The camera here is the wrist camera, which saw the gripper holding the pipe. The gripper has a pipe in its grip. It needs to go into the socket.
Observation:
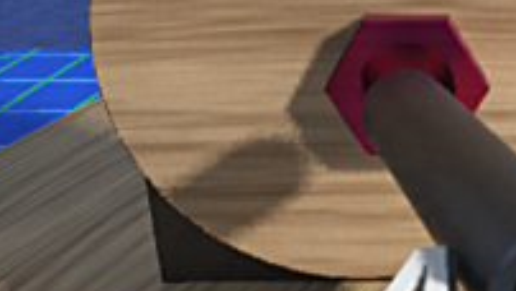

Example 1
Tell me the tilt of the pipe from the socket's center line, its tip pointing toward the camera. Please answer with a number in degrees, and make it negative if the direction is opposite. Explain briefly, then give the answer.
Tip at (404, 112)
50 mm back along its center line: (476, 196)
If it were straight, that would be at (392, 236)
The difference has a component of 42.1 px toward the camera
At about 6.36 px/mm, that's 42.1 / 6.36 = 6.6 mm
Its rear end leans asin(6.6 / 50) = 8° that way, so its tip points away from the camera
Final answer: -8
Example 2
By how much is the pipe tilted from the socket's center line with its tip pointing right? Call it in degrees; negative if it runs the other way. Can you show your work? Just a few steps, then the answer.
Tip at (404, 112)
50 mm back along its center line: (476, 196)
If it were straight, that would be at (392, 236)
The difference has a component of 79.1 px right
At about 7.12 px/mm, that's 79.1 / 7.12 = 11.1 mm
Its rear end leans asin(11.1 / 50) = 13° that way, so its tip points left
Final answer: -13
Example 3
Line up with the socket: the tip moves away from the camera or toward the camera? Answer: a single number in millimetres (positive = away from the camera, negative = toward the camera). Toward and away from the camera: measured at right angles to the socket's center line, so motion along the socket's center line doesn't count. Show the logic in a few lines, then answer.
Tip at (404, 112), socket at (406, 89)
Gap along the axis ≈ 11.3 mm
Pushed straight in, it lands at (406, 93)
Its miss has a component of 3.4 px away from the camera
Scale that way ≈ 4.69 px/mm
Offset = 3.4 / 4.69 = 0.7 mm
Final answer: -0.7
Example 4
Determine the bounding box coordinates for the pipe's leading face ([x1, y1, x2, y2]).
[361, 69, 447, 154]
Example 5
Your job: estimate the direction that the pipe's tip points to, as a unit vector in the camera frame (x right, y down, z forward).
[-0.24, -0.43, 0.87]
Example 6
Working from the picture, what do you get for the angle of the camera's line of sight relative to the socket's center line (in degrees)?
19°
